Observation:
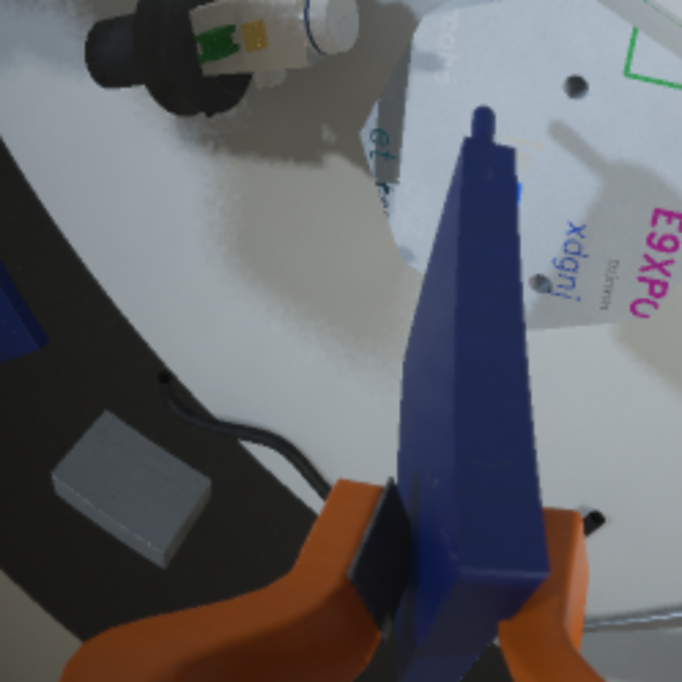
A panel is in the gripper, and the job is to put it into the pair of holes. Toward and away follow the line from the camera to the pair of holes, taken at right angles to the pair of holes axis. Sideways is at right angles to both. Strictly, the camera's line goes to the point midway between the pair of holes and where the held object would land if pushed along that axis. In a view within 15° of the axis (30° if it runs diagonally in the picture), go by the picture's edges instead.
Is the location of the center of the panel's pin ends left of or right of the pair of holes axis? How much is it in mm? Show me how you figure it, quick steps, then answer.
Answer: Leading end at (453, 211), pair of holes at (555, 193)
Gap along the axis ≈ 12.9 mm
Pushed straight in, it lands at (471, 183)
Its miss has a component of 79.3 px left
Scale that way ≈ 4.74 px/mm
Offset = 79.3 / 4.74 = 16.7 mm
So: 16.7 mm left
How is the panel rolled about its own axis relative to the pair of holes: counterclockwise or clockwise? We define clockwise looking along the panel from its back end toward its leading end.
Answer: clockwise
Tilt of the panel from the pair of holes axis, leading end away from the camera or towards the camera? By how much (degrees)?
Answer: 5 degrees towards
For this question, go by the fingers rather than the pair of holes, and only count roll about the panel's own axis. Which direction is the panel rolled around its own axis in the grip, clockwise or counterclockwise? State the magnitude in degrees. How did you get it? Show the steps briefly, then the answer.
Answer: Across its leading end, its midline runs from (443, 209) to (463, 213)
Square in the fingers, that would run from (443, 212) to (463, 210)
So it's rolled about 24° clockwise
So: 24 degrees clockwise
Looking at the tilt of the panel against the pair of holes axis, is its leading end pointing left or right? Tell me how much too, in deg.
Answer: 18 degrees left
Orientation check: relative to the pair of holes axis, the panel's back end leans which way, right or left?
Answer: right
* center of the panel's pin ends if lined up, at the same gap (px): (544, 222)
